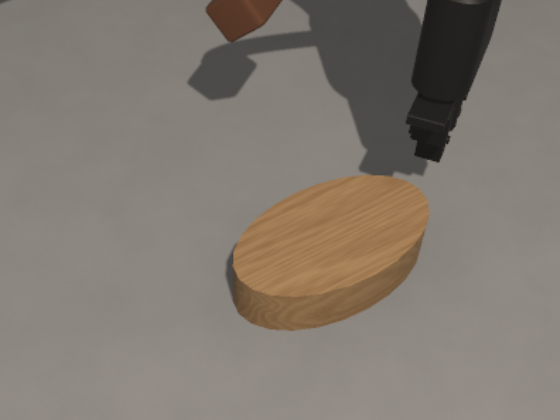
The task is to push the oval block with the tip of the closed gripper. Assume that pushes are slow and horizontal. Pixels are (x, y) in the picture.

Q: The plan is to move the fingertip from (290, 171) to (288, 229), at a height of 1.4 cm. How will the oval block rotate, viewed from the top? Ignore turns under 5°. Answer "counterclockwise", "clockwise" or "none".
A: counterclockwise
